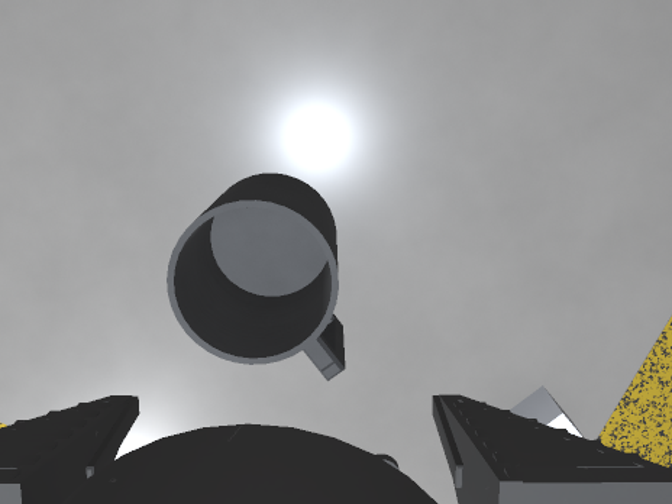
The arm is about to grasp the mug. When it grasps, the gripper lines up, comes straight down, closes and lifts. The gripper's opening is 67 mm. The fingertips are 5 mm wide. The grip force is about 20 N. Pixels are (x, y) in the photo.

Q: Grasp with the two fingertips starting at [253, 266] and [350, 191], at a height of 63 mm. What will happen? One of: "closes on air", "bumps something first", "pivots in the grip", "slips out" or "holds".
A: holds
